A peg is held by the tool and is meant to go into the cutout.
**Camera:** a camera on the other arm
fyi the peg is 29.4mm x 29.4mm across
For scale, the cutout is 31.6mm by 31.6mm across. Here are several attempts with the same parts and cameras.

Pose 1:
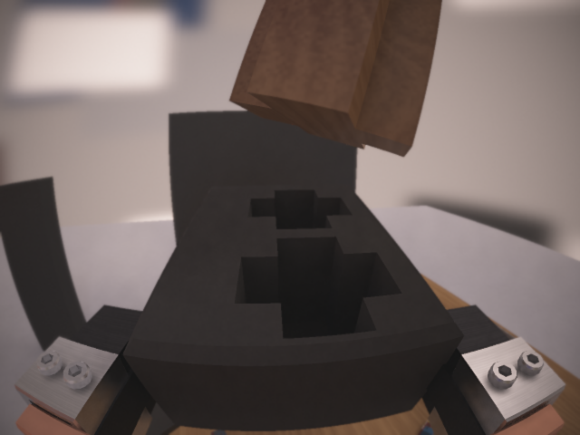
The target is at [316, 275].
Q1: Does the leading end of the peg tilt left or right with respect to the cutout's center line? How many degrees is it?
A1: left, 14°

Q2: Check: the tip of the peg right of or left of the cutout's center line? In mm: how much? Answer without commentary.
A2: left, 1 mm

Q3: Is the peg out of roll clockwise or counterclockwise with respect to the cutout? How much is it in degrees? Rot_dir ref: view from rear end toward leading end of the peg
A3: clockwise, 26°

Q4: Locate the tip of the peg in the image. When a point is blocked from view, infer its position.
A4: [321, 126]

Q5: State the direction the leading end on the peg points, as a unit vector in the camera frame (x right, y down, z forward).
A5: [-0.28, 0.94, 0.21]

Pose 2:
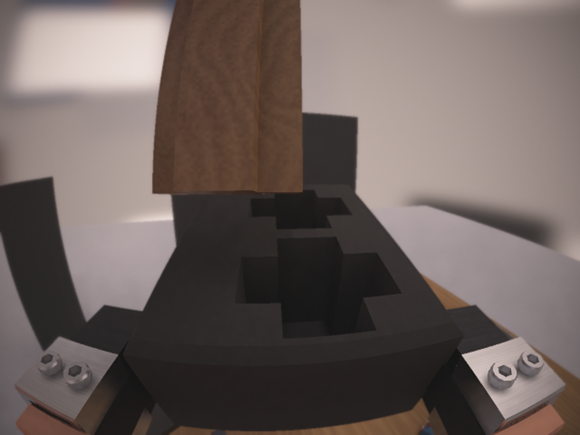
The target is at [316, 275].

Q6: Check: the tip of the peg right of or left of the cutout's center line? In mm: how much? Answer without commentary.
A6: left, 18 mm

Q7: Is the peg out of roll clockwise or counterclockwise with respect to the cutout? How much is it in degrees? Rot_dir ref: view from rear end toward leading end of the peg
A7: clockwise, 2°

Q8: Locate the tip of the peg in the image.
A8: [229, 193]

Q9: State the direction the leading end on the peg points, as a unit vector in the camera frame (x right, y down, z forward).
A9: [0.00, 1.00, 0.07]

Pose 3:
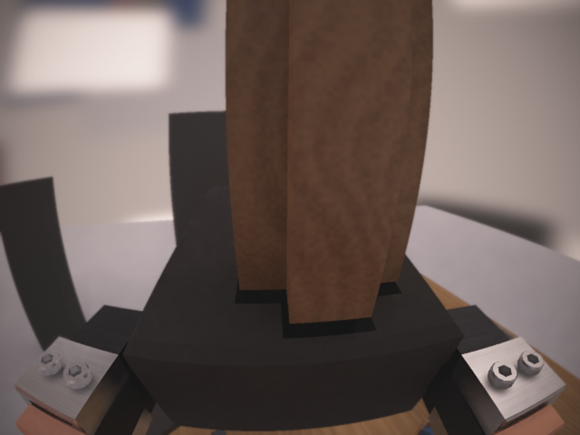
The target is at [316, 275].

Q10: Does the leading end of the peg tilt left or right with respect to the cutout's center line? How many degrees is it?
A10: 0°

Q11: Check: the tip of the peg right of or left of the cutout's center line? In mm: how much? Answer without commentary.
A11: 0 mm

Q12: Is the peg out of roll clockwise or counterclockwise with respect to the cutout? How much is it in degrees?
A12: 0°

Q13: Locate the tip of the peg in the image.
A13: [317, 266]

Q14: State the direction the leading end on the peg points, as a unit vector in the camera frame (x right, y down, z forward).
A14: [-0.01, 0.91, 0.42]

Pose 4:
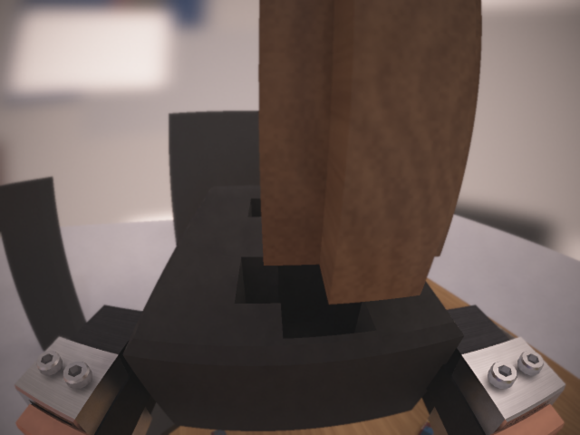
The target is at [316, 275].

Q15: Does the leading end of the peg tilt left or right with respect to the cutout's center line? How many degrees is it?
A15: left, 1°

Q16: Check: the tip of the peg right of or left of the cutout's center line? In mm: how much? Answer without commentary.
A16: right, 6 mm

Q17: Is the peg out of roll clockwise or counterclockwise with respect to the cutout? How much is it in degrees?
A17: clockwise, 1°

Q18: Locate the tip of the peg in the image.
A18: [350, 239]

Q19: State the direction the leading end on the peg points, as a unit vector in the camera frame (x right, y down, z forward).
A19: [-0.01, 0.88, 0.47]
